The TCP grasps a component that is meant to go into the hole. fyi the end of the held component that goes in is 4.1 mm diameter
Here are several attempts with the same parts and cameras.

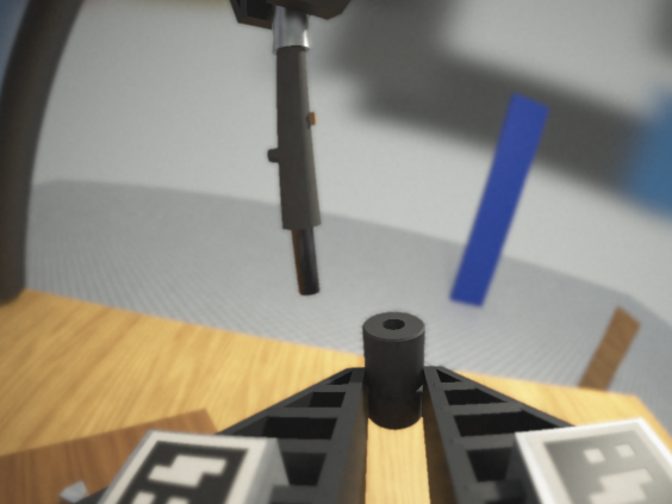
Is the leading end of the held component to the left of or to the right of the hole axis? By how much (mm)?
15.4 mm left
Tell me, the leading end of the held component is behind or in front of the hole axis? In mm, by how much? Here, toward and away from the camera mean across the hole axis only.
2.2 mm in front

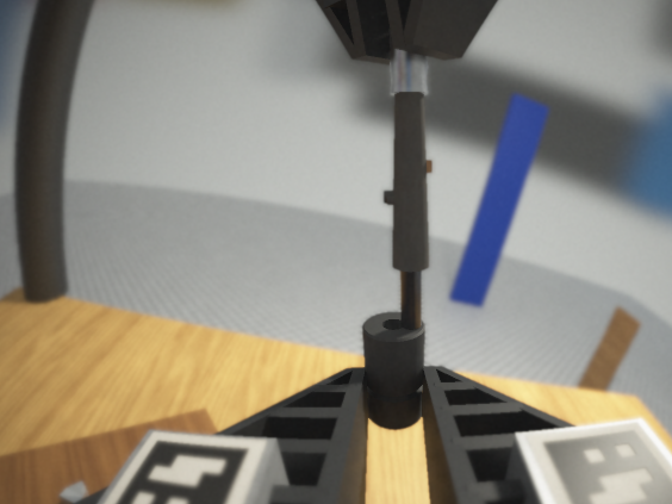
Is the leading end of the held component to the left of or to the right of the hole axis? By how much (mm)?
3.5 mm right
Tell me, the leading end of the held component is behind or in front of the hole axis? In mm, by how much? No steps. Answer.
0.8 mm in front

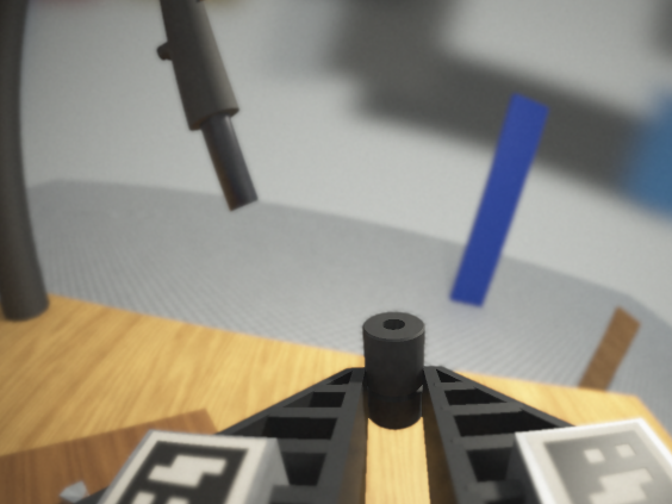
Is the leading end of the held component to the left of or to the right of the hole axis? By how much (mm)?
21.7 mm left
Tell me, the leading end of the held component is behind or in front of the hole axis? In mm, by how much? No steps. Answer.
17.3 mm in front
